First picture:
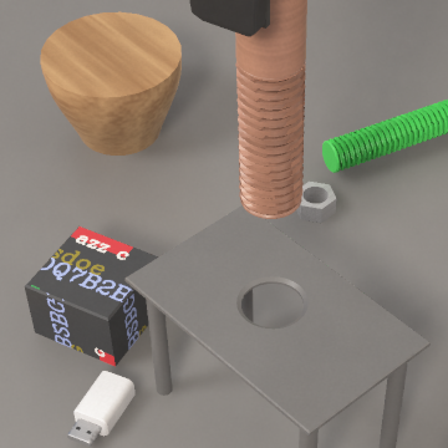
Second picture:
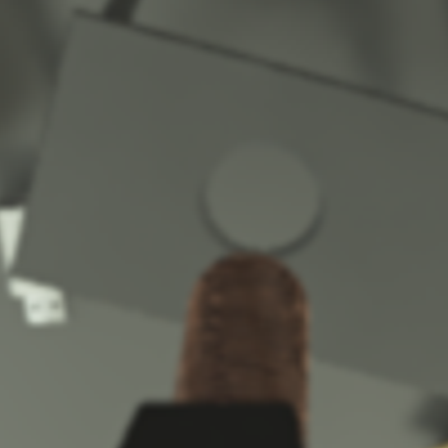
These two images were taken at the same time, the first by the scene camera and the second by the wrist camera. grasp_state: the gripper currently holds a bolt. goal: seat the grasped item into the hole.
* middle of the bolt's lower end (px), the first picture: [271, 199]
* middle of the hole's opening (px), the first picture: [272, 302]
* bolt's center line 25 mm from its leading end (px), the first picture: [271, 117]
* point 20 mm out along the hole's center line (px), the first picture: [272, 249]
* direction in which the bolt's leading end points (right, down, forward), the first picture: [0.00, 0.59, 0.80]
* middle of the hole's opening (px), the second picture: [262, 202]
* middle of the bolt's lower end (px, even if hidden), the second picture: [249, 304]
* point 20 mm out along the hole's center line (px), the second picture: [257, 254]
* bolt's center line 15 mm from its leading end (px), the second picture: [244, 356]
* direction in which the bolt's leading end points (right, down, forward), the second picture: [0.05, -0.44, 0.90]
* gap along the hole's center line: 36.8 mm
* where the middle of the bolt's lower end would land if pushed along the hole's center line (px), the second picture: [258, 201]
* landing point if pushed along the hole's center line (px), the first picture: [270, 301]
